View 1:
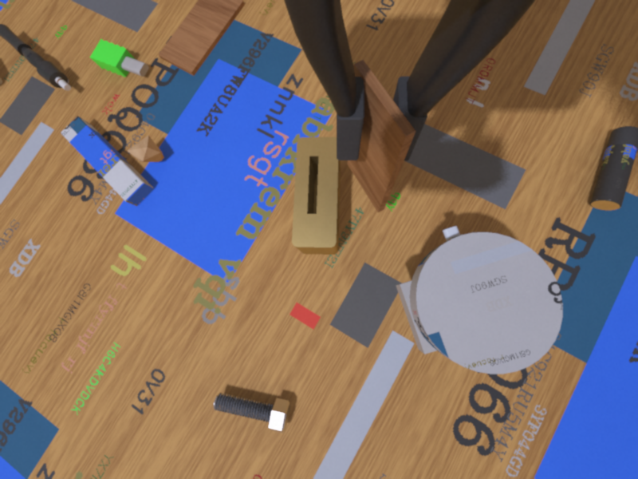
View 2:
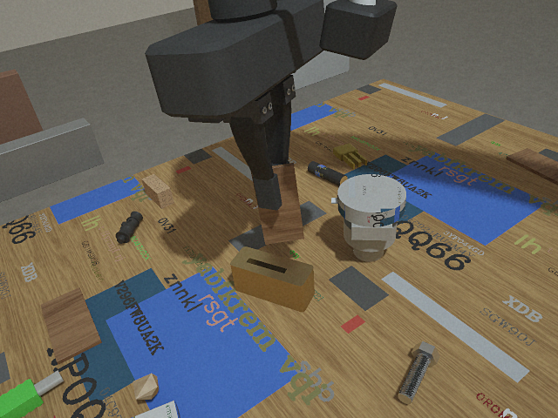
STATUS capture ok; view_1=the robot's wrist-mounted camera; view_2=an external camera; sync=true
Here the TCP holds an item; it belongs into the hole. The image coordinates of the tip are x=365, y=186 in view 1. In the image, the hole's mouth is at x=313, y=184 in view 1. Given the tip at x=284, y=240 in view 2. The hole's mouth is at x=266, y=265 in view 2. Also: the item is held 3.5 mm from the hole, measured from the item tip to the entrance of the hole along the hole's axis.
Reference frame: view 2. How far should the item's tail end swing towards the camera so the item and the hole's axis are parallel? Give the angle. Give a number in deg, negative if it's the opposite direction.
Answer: +5
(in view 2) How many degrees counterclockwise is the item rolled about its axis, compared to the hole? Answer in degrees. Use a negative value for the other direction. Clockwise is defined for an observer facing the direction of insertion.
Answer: +30
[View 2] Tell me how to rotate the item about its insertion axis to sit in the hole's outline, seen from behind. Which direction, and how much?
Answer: Clockwise, 30 degrees
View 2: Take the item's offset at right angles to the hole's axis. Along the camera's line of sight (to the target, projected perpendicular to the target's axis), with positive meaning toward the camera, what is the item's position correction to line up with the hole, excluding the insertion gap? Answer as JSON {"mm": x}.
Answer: {"mm": 24.6}
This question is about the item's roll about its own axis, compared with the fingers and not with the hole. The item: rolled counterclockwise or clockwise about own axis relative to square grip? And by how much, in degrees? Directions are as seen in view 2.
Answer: counterclockwise, 30°
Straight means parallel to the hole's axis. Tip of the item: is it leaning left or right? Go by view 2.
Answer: Right.
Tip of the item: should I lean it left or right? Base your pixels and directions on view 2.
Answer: Left.
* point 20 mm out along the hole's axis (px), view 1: x=308, y=171
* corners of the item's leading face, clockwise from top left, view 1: x=347, y=164, x=353, y=161, x=383, y=209, x=377, y=212
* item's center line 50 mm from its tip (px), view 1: x=375, y=133
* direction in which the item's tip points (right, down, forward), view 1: [0.06, 0.27, 0.96]
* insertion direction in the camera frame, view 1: [0.10, 0.18, 0.98]
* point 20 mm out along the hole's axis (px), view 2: x=263, y=247
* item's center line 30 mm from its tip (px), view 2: x=279, y=211
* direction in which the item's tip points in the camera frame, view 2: [0.15, 0.84, 0.52]
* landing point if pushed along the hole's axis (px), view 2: x=285, y=243
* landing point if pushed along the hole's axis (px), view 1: x=364, y=188
